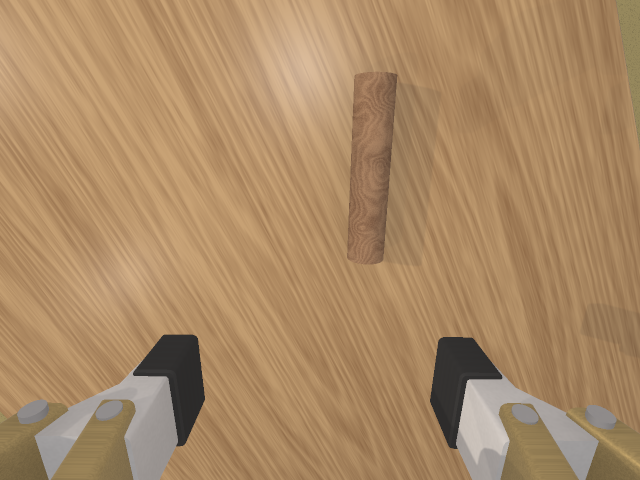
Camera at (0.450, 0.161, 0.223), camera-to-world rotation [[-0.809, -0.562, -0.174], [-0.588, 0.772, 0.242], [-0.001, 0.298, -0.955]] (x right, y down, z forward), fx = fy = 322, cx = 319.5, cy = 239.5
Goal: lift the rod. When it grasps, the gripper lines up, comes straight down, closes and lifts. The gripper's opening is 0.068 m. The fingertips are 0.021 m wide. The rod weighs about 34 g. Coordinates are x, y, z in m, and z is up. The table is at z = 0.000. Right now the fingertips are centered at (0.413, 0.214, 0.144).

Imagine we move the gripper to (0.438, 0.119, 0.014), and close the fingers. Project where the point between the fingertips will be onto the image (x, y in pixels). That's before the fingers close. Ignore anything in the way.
(379, 91)

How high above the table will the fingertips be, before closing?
0.014 m

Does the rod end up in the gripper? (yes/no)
yes
